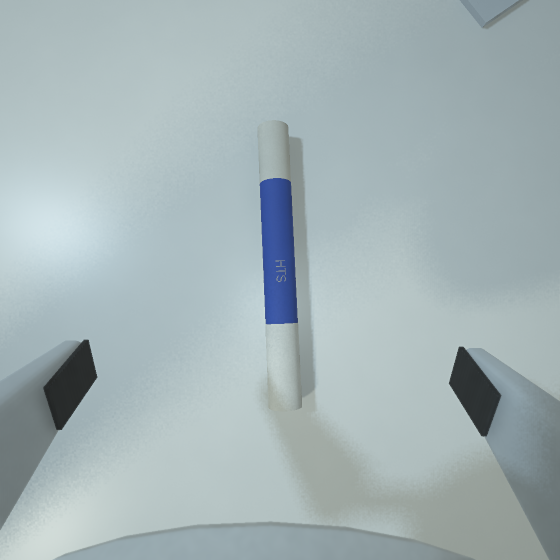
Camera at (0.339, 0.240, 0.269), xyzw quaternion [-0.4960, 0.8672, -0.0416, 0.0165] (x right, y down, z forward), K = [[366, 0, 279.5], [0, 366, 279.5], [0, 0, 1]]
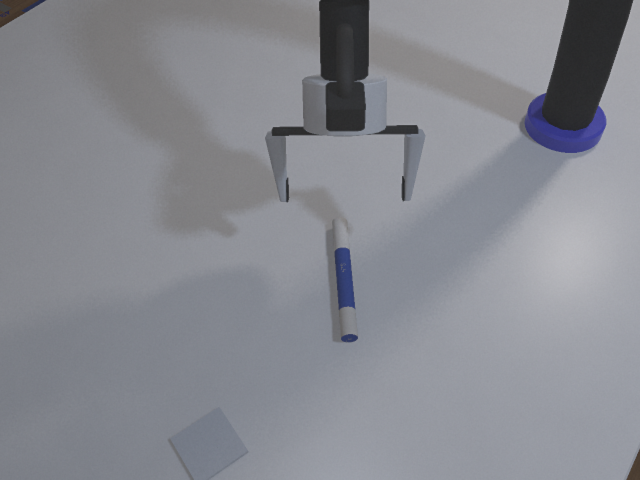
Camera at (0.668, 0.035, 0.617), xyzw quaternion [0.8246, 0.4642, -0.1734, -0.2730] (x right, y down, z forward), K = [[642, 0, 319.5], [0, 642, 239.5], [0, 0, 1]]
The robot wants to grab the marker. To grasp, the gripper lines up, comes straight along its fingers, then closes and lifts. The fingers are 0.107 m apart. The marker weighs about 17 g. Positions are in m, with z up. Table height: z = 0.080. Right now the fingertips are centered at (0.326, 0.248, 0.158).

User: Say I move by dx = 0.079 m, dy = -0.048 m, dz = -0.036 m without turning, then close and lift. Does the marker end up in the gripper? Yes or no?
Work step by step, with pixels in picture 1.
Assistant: Open fingertips: (149, 122) and (406, 128)
Their height above the table: 0.043 m
Way in: clear.
Between the pads: nothing. They close 0.027 m short of it.
Answer: No

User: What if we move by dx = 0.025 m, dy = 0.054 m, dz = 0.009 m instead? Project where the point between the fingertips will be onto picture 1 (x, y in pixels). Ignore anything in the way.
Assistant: (54, 388)

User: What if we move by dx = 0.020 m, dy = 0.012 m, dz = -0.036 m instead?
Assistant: (223, 320)
